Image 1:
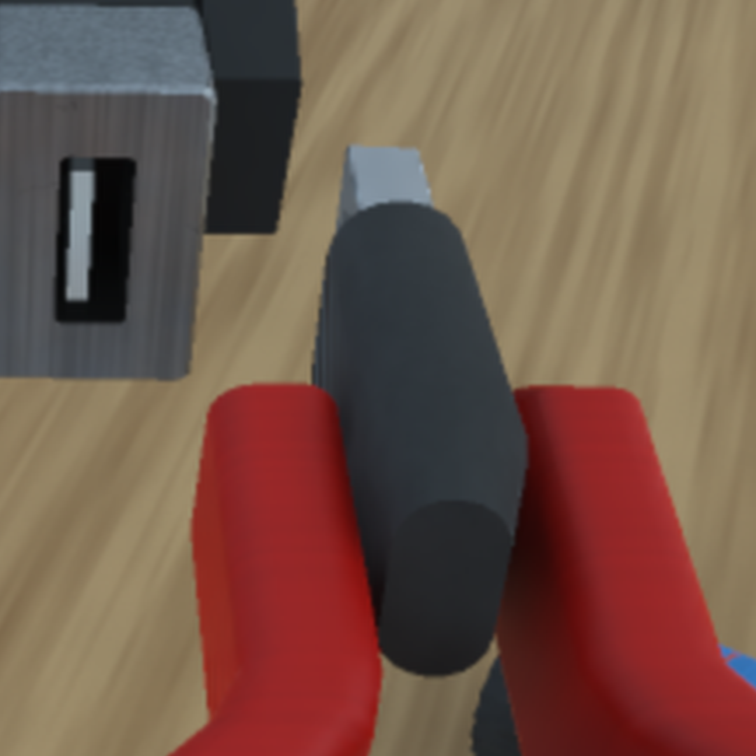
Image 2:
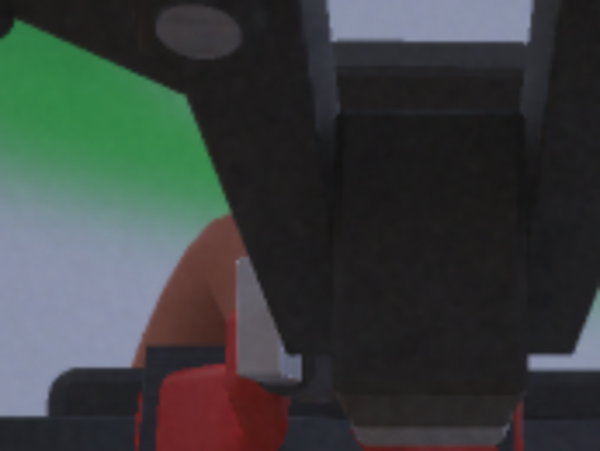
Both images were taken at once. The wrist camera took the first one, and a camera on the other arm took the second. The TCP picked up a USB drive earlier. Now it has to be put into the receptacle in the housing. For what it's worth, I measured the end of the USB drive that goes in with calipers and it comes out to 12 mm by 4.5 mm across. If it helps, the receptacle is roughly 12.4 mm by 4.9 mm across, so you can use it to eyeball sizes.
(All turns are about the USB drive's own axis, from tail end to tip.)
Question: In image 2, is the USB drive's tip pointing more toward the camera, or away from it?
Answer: toward
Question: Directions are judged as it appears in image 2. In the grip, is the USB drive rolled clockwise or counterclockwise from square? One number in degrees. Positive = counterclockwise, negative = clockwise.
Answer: 0
